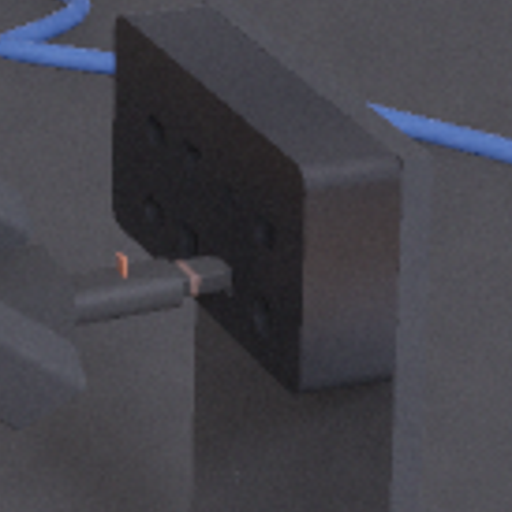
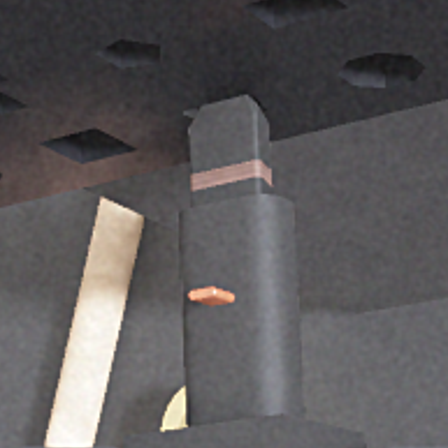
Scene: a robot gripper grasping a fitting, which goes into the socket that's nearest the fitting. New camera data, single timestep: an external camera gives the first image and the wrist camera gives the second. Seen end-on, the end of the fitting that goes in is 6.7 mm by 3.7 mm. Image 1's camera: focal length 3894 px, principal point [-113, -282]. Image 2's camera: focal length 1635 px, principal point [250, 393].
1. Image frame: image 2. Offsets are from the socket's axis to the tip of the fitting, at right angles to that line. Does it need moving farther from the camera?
Yes.
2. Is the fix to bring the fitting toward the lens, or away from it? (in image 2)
Away from the lens, 2.8 mm.
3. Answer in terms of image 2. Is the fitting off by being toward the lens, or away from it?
Toward the lens, 2.8 mm.
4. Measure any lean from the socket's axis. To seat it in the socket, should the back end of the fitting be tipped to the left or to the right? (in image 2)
left
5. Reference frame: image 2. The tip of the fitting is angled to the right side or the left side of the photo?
It is angled to the left side.
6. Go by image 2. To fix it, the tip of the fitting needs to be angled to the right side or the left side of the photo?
It needs to be angled to the right side.
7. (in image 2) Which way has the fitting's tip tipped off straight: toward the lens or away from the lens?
Toward the lens, by 2°.
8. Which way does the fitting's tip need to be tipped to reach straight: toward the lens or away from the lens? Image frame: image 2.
Away from the lens, by 2°.
